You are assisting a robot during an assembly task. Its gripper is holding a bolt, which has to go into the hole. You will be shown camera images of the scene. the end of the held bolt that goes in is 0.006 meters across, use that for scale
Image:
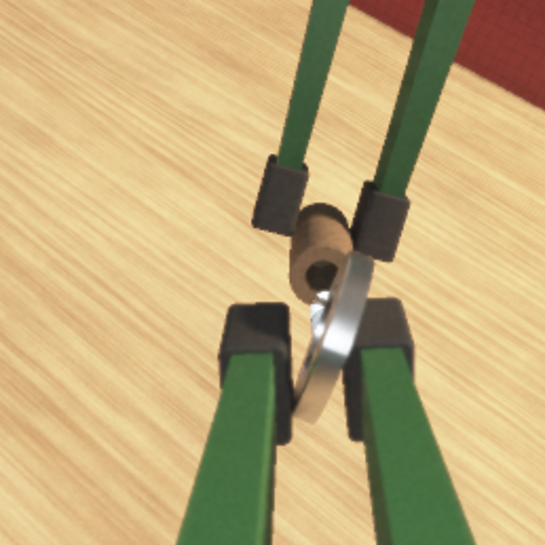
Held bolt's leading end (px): (326, 308)
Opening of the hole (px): (323, 277)
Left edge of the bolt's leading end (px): (310, 309)
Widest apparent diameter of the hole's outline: 36 px
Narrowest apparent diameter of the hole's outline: 33 px
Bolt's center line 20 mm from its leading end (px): (329, 325)
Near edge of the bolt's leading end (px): (325, 292)
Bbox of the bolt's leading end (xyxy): [310, 292, 343, 324]
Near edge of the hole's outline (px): (321, 260)
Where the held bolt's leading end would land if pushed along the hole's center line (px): (325, 286)
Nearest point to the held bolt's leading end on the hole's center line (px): (324, 298)
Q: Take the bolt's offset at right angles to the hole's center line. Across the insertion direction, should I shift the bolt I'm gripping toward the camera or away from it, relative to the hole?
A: I should shift it toward the camera.
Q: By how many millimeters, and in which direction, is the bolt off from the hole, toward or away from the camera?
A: 2.0 mm away from the camera
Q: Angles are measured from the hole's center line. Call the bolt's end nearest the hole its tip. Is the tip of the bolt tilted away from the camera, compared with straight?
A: Yes
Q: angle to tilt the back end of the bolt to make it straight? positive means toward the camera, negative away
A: -17°
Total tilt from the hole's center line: 17°
